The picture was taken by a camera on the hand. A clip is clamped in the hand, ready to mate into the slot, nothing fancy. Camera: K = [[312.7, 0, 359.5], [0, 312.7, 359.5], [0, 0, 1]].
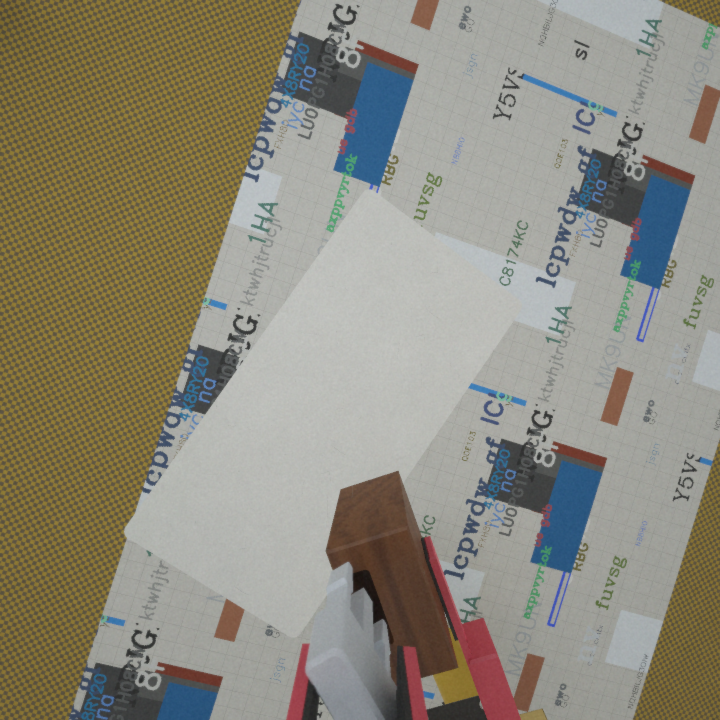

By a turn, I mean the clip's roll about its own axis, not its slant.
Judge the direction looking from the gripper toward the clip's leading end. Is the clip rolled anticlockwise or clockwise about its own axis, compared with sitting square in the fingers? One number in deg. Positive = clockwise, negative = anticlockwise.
-32
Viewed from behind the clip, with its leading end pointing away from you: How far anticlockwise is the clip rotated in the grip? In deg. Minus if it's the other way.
32
